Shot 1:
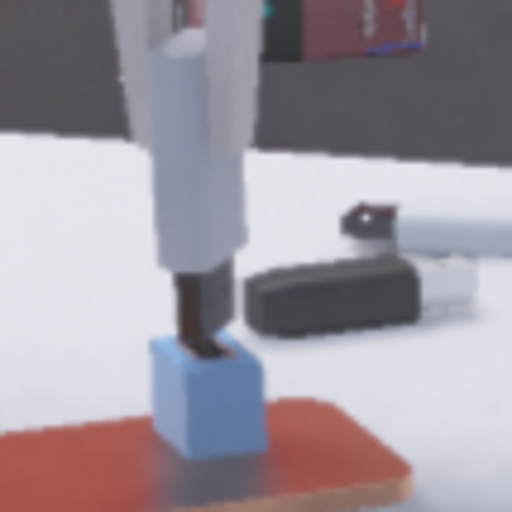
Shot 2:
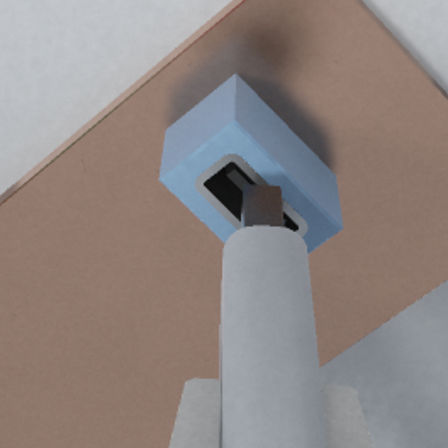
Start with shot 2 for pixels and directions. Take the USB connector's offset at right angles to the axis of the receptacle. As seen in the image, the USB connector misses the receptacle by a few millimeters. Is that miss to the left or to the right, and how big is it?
To the right, 1 mm
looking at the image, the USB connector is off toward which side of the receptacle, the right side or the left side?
the right side
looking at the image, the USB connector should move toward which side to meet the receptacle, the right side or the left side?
the left side
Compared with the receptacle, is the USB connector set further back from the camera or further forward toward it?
Further back
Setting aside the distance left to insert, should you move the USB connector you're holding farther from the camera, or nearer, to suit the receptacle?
Nearer
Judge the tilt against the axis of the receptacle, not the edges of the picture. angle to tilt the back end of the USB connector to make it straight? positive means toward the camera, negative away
+5°
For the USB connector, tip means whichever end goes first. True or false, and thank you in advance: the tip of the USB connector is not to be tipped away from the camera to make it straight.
False
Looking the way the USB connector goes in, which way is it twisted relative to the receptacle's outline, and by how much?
Clockwise, 44°
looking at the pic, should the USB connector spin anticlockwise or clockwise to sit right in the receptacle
anticlockwise
